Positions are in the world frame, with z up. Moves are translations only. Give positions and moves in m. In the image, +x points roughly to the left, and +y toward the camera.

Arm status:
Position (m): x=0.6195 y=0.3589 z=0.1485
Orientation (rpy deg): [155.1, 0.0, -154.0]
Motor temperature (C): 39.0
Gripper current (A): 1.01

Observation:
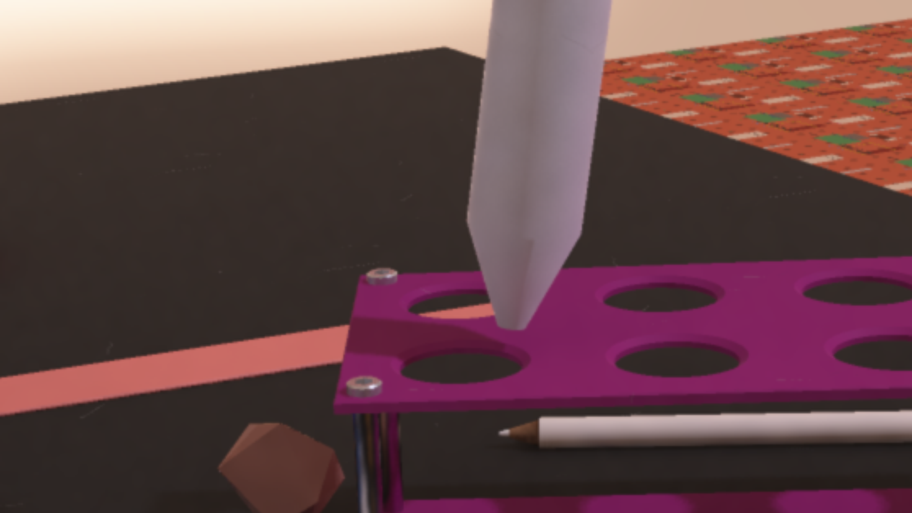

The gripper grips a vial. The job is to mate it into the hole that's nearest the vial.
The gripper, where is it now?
x=0.6195 y=0.3589 z=0.1485
